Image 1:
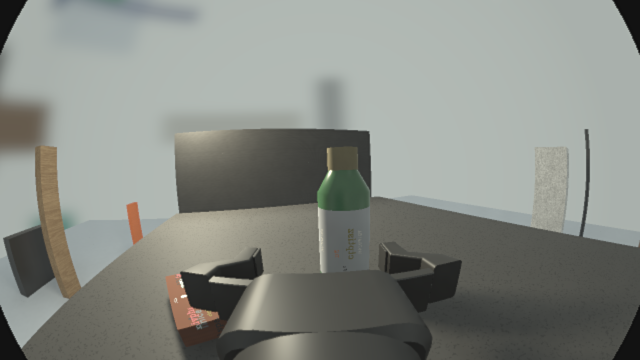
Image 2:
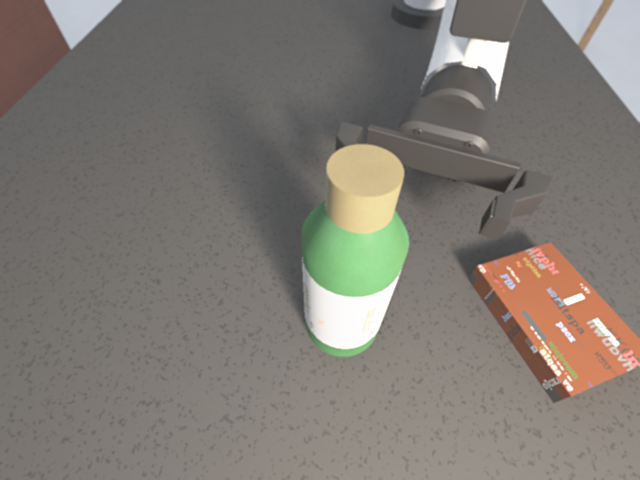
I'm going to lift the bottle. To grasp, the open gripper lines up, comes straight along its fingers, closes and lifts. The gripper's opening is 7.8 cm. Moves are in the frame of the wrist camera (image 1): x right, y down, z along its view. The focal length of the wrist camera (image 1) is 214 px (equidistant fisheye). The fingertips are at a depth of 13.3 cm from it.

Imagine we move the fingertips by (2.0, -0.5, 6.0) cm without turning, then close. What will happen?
It's held firmly, and lifts cleanly.

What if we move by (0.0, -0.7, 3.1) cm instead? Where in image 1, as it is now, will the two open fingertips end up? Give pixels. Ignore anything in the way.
(271, 238) and (368, 234)

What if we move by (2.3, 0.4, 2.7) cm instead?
(299, 254) and (396, 247)

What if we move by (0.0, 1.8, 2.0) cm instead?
(270, 272) and (370, 268)

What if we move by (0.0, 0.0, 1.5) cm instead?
(267, 252) and (373, 248)

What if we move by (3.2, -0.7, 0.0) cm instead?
(309, 251) and (421, 241)

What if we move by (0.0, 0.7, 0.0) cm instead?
(263, 268) and (377, 264)

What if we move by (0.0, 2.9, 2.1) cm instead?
(271, 283) and (369, 279)

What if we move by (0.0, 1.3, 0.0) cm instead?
(263, 277) and (377, 272)
